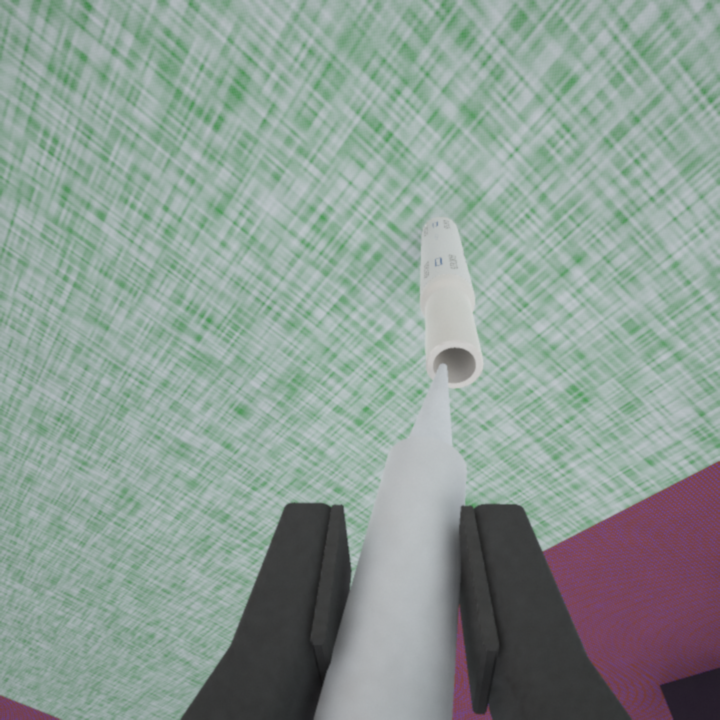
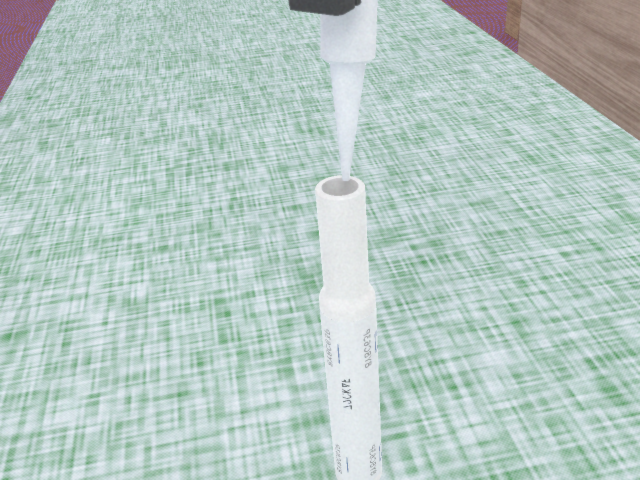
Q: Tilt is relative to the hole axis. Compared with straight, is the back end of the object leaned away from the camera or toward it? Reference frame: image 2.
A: Away from the camera
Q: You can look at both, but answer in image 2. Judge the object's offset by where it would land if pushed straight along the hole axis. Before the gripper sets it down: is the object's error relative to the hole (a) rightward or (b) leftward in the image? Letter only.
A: a
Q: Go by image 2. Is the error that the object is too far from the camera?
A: Yes
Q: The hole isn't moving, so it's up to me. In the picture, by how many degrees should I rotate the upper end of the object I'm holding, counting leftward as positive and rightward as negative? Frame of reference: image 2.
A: 4°
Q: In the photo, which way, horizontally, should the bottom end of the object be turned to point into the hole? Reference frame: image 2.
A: Right
